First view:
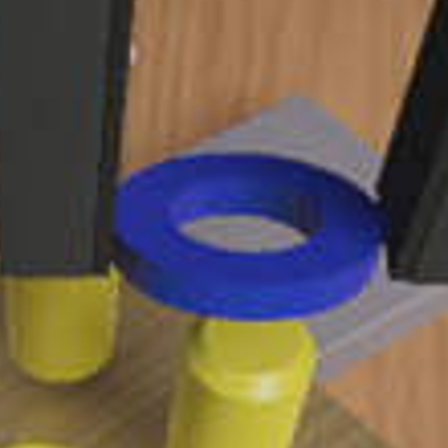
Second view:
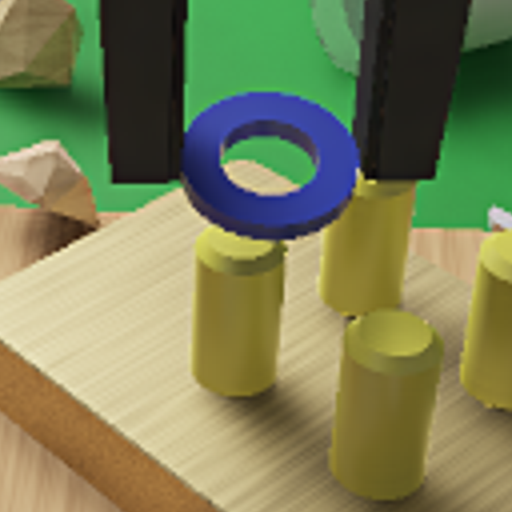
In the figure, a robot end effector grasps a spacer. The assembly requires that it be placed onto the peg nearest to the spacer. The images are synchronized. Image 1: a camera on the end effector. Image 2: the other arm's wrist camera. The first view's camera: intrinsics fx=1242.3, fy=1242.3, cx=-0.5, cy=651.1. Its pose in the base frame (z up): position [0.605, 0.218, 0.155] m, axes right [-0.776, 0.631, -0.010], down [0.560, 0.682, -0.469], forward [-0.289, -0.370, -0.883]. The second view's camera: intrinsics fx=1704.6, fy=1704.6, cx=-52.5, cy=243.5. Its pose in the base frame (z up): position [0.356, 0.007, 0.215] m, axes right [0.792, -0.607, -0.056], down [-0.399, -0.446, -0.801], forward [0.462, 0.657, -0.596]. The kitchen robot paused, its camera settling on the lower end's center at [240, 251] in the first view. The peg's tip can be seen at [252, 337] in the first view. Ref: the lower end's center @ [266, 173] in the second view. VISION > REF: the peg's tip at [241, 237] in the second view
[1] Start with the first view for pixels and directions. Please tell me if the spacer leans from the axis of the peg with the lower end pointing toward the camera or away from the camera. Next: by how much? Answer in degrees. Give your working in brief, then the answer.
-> If it were straight, the spacer would be seen about 47° from end-on
It's seen about 62° from end-on
Its upper end leans 62 - 47 = 15° away from the camera, so its lower end points toward the camera
Answer: Toward, 15°

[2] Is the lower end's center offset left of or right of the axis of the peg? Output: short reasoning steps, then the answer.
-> Lower end at [240, 251], peg at [252, 337]
Gap along the axis ≈ 12.6 mm
Pushed straight on, it lands at [222, 336]
Its miss has a component of 29.9 px left
Scale that way ≈ 8.98 px/mm
Offset = 29.9 / 8.98 = 3.3 mm
Answer: Left
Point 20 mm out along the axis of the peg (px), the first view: [287, 196]
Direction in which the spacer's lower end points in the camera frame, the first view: [0.01, 0.69, 0.73]
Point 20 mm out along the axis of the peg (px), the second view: [247, 134]
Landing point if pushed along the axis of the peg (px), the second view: [262, 238]
